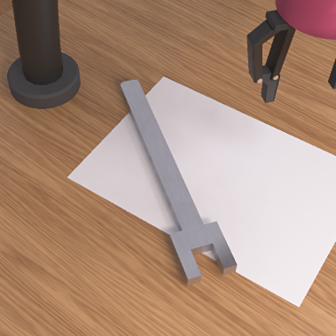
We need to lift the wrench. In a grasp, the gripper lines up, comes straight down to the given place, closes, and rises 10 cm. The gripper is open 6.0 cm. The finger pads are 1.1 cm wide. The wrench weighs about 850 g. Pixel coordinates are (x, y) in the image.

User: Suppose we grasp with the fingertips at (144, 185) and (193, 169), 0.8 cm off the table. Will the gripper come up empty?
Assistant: No
